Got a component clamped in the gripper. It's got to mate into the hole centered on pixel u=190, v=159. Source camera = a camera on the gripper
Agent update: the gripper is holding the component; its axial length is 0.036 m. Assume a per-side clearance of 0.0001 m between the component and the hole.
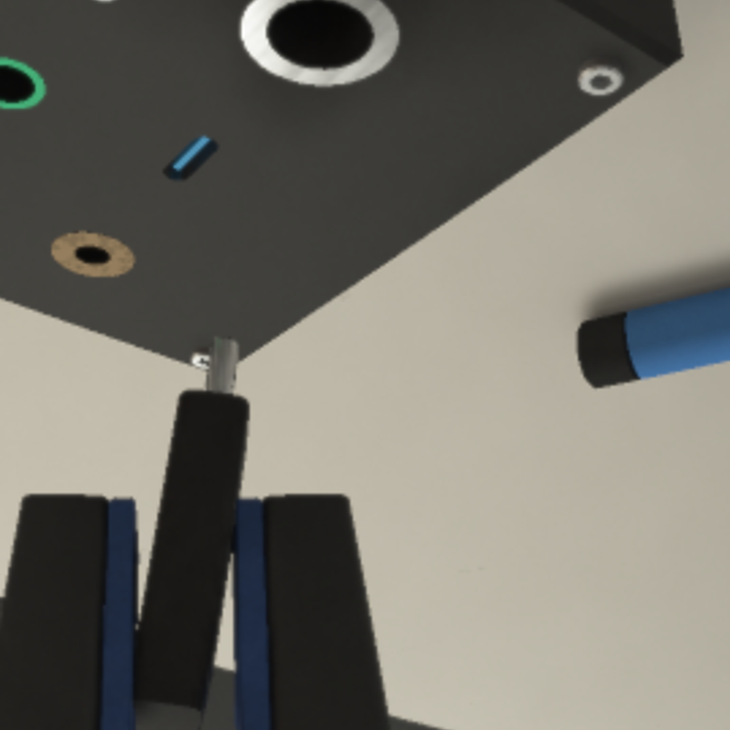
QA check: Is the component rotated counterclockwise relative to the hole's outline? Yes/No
Yes
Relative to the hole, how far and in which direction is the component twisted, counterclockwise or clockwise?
It's twisted 29° counterclockwise.
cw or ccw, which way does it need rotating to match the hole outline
cw
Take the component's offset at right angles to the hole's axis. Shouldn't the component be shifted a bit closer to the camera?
Yes
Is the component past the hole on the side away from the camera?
Yes
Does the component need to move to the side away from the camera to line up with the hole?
No
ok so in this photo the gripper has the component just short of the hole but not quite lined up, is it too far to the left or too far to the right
too far to the right
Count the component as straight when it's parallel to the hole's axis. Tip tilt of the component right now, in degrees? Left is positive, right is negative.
-2°
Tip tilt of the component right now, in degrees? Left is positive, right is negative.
-2°
